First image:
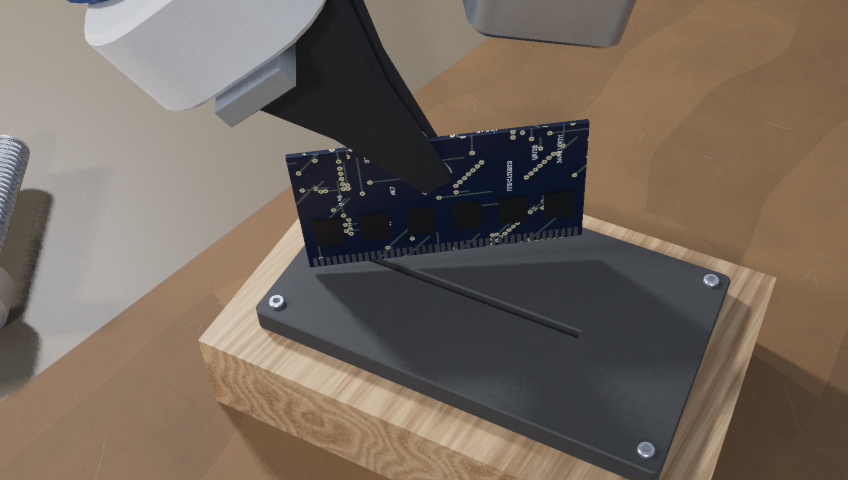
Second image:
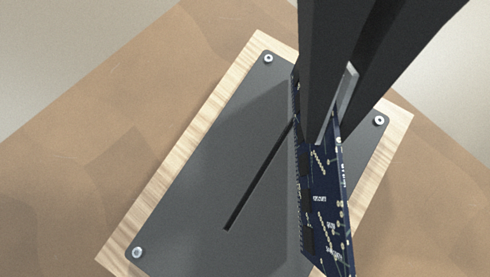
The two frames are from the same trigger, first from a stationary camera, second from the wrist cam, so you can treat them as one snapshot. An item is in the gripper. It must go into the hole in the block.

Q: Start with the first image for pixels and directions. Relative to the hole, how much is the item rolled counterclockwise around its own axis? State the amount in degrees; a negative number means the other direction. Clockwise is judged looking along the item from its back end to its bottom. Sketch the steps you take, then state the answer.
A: Across its bottom, its midline runs from (316, 265) to (574, 234)
Matched to the hole, that would run from (334, 215) to (569, 288)
So it's rolled about 32° counterclockwise
Final answer: 32
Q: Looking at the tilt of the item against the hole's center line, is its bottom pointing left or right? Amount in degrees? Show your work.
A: Bottom at (446, 249)
30 mm back along its center line: (440, 178)
If it were straight, that would be at (446, 180)
The difference has a component of 5.7 px left
At about 3.42 px/mm, that's 5.7 / 3.42 = 1.7 mm
Its back end leans asin(1.7 / 30) = 3° that way, so its bottom points right
Final answer: right, 3 degrees
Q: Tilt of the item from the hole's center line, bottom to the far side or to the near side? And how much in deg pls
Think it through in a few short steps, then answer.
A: Bottom at (446, 249)
30 mm back along its center line: (440, 178)
If it were straight, that would be at (446, 180)
The difference has a component of 1.8 px to the far side
At about 2.35 px/mm, that's 1.8 / 2.35 = 0.8 mm
Its back end leans asin(0.8 / 30) = 2° that way, so its bottom points to the near side
Final answer: near side, 2 degrees
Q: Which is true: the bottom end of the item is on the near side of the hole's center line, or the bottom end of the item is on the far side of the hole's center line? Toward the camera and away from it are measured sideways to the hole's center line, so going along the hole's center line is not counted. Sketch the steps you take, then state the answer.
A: Bottom at (446, 249), hole at (446, 285)
Gap along the axis ≈ 4.5 mm
Pushed straight in, it lands at (445, 259)
Its miss has a component of 25.8 px to the far side
Scale that way ≈ 2.39 px/mm
Offset = 25.8 / 2.39 = 10.8 mm
Final answer: far side
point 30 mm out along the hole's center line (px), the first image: (447, 217)
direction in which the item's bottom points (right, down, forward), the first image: [0.07, 0.70, 0.71]
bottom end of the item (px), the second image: (296, 154)
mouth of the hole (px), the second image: (273, 153)
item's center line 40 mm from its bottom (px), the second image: (329, 130)
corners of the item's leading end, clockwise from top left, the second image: (290, 78), (293, 78), (303, 247), (300, 247)
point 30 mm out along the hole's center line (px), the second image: (282, 142)
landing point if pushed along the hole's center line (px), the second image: (294, 155)
